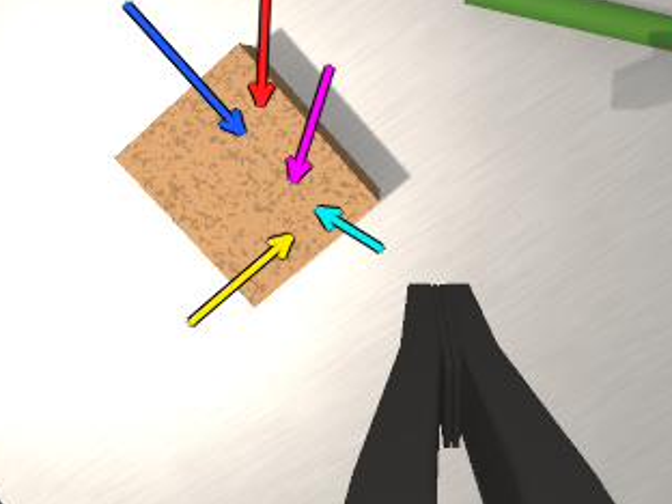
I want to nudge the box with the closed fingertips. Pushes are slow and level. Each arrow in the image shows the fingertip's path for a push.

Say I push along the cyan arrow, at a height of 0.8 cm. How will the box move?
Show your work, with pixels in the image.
The push goes from (379, 248) to (319, 210).
In the image, it goes mostly left.
The center of mass is at (253, 174). Projected to the push's height, it's at (257, 172).
The push's line passes through the center of mass.
Pushing left, through the center of mass, slides it with almost no turn.
Answer: It slides along with almost no turn.
